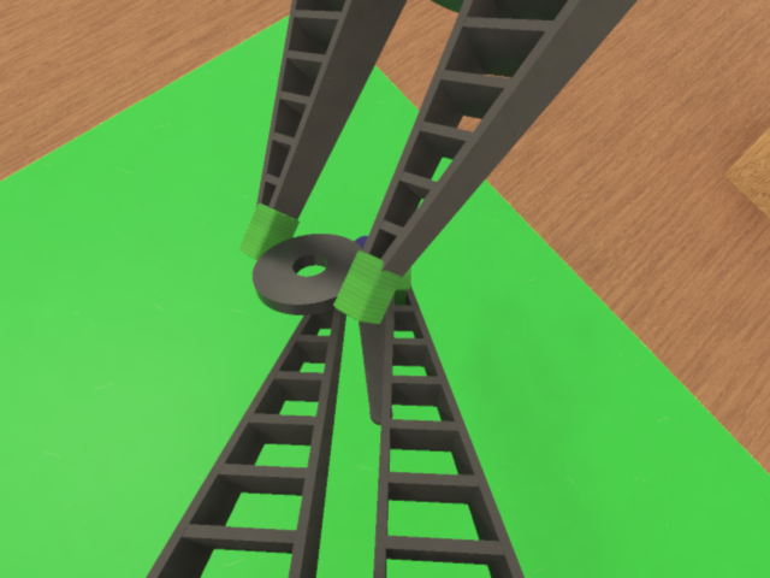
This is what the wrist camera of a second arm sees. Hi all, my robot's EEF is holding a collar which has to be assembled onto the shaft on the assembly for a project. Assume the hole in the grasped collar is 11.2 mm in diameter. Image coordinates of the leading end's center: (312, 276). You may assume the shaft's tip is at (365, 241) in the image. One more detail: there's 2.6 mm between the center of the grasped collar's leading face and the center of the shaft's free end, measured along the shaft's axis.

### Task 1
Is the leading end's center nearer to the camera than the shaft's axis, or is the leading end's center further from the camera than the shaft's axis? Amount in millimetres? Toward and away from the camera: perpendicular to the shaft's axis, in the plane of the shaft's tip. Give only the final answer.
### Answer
nearer, 20 mm

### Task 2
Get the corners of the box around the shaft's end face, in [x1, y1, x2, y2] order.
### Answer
[355, 235, 375, 247]

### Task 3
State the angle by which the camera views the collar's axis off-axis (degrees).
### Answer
52 deg

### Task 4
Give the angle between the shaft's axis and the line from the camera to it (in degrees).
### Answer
56 deg

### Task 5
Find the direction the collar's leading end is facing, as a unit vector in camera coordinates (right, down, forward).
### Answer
[0.05, 0.77, 0.64]

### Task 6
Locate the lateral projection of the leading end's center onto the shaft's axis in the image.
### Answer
(364, 235)

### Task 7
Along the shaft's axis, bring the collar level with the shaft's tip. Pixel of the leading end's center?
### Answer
(313, 282)
